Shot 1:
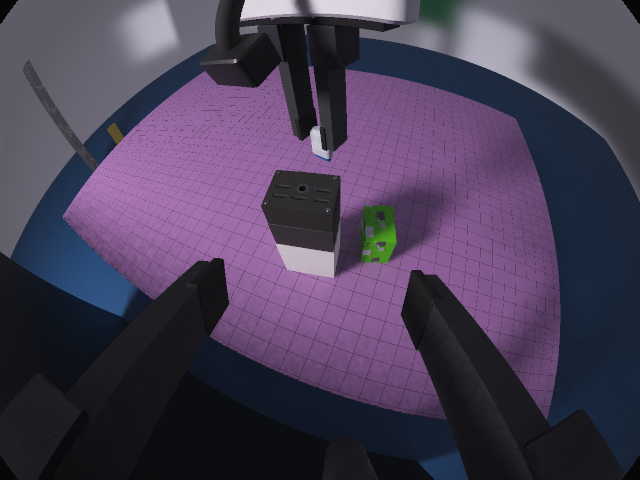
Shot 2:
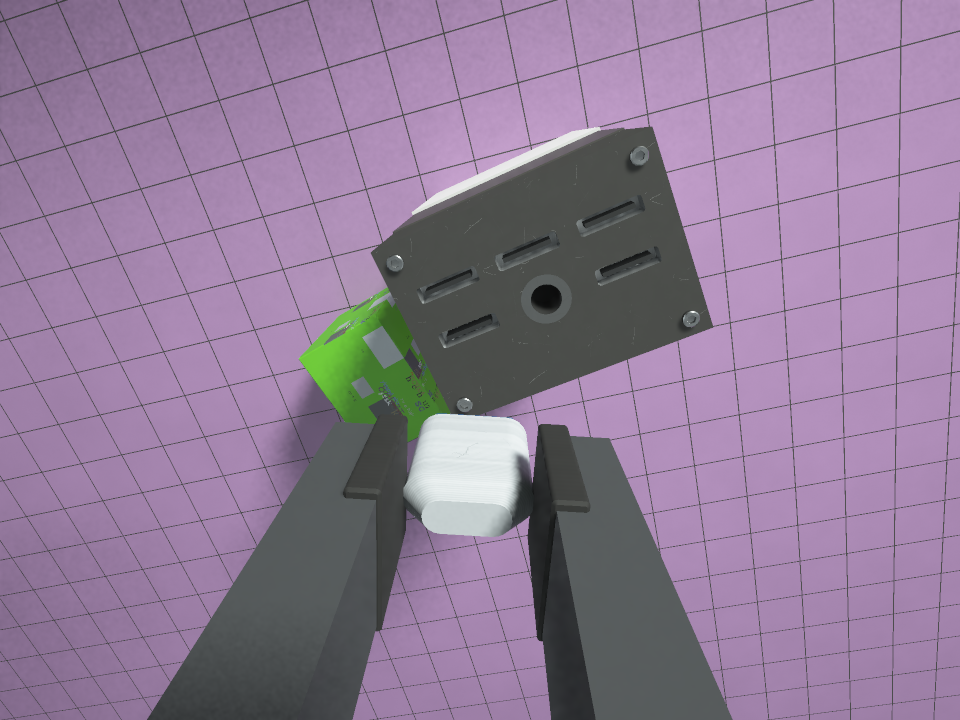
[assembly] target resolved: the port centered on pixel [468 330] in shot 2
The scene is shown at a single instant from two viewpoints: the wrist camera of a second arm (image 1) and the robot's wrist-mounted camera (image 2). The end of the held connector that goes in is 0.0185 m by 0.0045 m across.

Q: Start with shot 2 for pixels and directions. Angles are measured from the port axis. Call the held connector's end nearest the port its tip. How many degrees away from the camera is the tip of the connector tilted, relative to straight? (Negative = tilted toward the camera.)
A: 3°
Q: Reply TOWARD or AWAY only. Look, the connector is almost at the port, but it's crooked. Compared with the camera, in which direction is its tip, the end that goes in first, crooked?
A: AWAY
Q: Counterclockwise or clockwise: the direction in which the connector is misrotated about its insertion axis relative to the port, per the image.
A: clockwise
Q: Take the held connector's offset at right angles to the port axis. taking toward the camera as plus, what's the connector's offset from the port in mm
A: -8.2 mm
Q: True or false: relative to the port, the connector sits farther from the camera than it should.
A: True
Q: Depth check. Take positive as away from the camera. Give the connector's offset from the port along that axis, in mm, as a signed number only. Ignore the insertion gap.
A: +8.2
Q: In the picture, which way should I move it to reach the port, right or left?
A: left
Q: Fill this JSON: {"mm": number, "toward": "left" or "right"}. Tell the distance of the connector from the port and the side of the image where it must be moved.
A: {"mm": 4.8, "toward": "left"}
